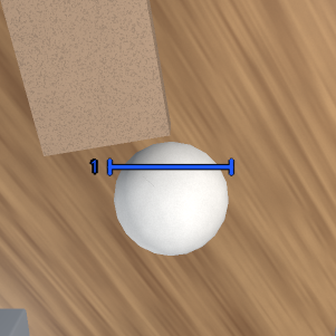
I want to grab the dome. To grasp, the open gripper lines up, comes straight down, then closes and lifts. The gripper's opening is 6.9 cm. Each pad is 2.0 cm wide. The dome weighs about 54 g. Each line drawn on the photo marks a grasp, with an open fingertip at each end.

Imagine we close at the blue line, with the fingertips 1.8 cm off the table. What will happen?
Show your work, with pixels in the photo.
Open fingertips: (109, 167) and (231, 167)
Way in: clear.
The fingers overlap it by 1.4 cm from their tips.
They meet a corner or a slope.
That's too steep for friction to hold.
Answer: It slips out of the fingers as they lift.
